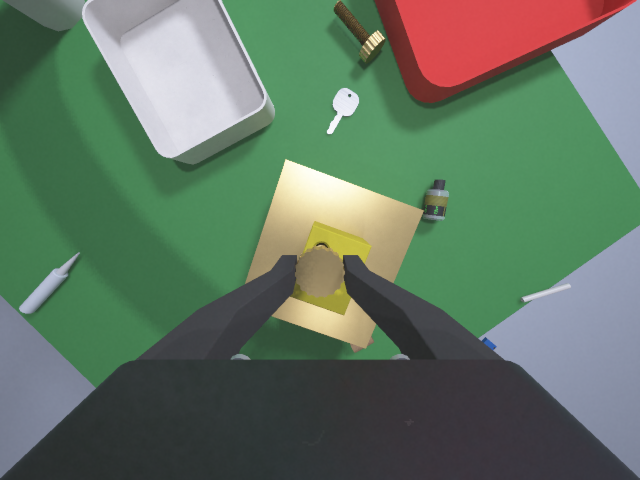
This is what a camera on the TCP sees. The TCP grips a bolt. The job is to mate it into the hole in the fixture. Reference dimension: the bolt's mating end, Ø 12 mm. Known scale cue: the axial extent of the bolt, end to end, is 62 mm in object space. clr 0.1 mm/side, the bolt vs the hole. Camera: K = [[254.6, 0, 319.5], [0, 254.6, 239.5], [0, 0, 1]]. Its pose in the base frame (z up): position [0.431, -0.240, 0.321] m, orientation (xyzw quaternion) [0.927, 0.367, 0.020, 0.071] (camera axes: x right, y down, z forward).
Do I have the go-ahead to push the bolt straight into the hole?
Yes. It's lined up and straight, so guide it straight in.
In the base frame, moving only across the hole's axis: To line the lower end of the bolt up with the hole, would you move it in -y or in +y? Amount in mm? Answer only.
0.0 mm
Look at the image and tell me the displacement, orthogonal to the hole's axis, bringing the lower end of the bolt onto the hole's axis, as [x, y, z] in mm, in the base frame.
[0.0, 0.0, 0.0]
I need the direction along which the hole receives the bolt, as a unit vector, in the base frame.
[0.00, 0.00, -1.00]
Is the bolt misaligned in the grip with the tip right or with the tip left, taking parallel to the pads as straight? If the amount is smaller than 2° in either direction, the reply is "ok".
ok
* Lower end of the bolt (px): (321, 252)
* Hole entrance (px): (321, 250)
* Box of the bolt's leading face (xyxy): [314, 245, 328, 259]
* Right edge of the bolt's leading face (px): (328, 252)
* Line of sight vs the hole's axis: 11°
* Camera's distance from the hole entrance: 21.3 cm
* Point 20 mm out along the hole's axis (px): (320, 255)
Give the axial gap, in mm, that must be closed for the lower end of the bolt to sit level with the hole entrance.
Unclear when looking along the axis: roughly 0 to 16 mm. A side view would help.
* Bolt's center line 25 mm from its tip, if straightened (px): (320, 258)
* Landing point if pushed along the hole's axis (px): (321, 250)
